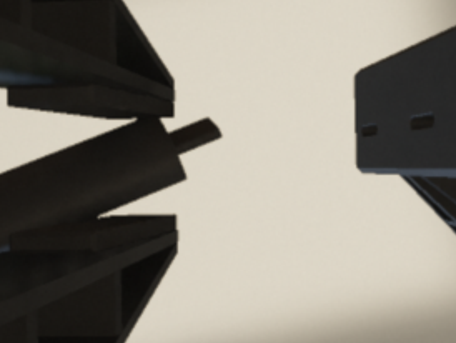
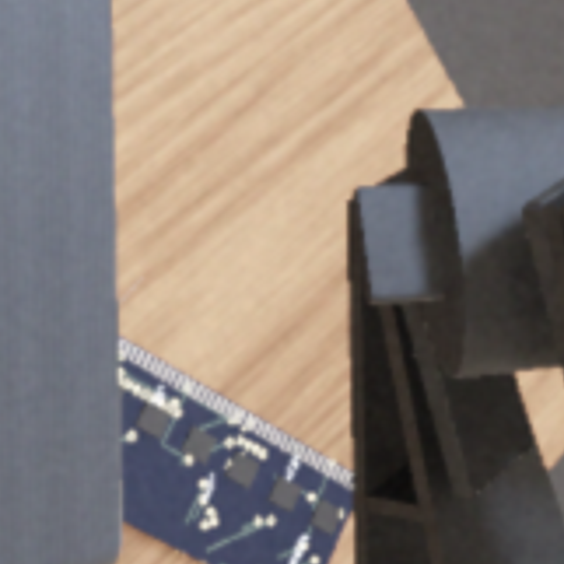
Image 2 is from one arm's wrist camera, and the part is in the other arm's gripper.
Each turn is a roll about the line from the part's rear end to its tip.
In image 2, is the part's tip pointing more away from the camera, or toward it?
Toward

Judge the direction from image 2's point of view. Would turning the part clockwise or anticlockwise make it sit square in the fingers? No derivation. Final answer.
Clockwise
